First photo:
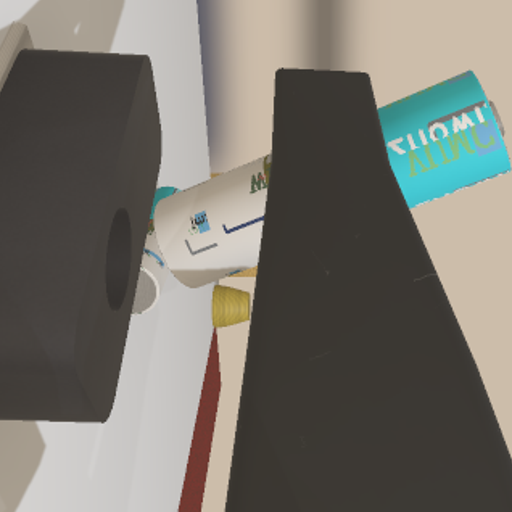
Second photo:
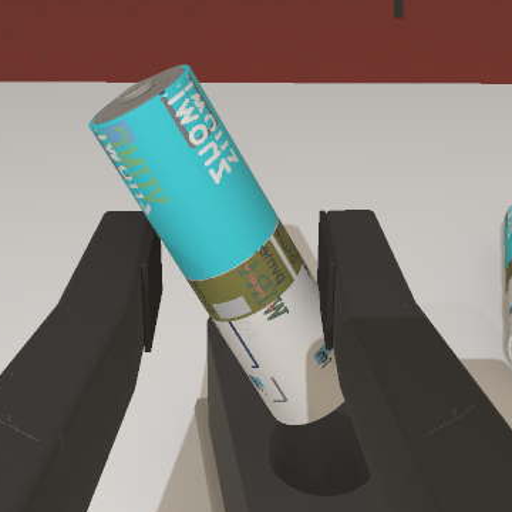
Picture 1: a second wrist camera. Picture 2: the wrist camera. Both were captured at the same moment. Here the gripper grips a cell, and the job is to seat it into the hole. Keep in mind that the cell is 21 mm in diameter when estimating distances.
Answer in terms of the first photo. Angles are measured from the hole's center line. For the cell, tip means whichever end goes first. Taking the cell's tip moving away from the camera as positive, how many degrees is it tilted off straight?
19.9°
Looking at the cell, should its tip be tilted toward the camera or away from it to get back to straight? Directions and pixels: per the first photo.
toward
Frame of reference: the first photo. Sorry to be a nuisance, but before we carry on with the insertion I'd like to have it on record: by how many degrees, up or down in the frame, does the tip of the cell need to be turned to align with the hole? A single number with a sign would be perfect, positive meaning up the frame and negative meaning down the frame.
+21.6°
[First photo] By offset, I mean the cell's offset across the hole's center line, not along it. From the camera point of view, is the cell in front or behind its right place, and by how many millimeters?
Behind, 2 mm
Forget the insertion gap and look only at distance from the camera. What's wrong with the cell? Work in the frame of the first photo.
Too far from the camera.
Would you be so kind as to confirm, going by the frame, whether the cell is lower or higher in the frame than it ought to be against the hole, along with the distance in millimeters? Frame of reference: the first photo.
Higher, 4 mm
